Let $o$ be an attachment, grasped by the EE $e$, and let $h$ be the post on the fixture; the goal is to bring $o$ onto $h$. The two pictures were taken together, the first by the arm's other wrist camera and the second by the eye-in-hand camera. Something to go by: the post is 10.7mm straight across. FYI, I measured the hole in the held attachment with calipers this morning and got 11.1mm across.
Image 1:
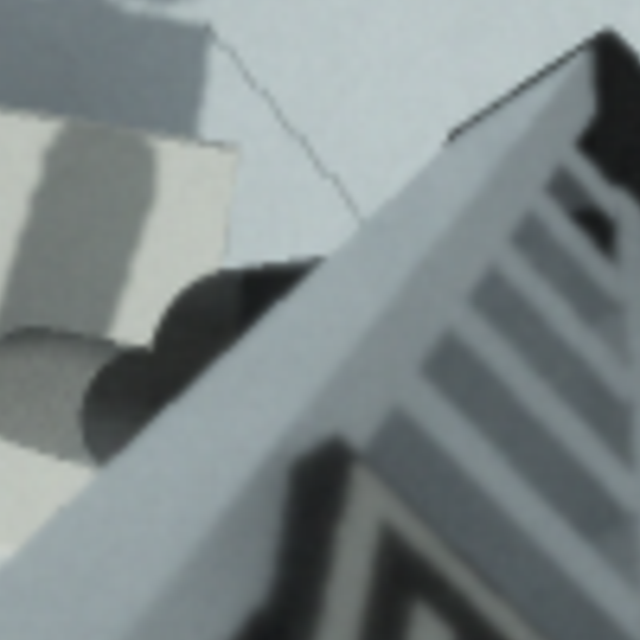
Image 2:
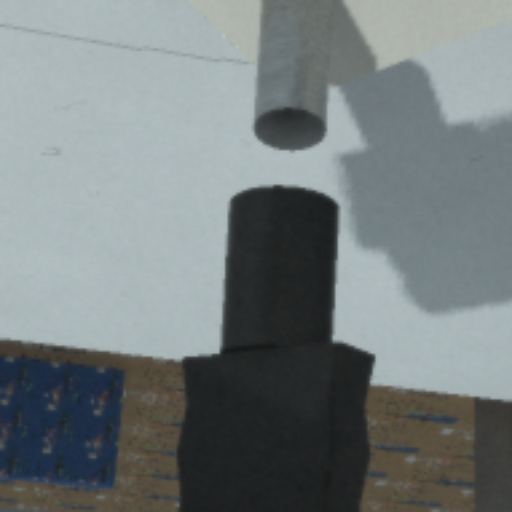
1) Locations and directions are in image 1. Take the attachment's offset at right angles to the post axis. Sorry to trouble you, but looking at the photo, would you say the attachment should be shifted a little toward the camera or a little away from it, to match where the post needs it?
toward
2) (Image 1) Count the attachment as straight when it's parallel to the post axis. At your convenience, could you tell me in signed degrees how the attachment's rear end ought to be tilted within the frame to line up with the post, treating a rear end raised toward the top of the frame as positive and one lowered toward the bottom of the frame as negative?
-9°
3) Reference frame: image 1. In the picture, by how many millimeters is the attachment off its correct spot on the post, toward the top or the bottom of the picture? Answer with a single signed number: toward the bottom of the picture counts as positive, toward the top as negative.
-4.8 mm
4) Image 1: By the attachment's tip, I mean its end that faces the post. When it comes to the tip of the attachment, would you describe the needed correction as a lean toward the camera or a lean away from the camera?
Away
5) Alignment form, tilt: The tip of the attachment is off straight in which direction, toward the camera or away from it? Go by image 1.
The tip is off straight by 5° toward the camera.
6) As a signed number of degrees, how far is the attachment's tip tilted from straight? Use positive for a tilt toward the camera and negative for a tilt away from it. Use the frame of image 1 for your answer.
+5°
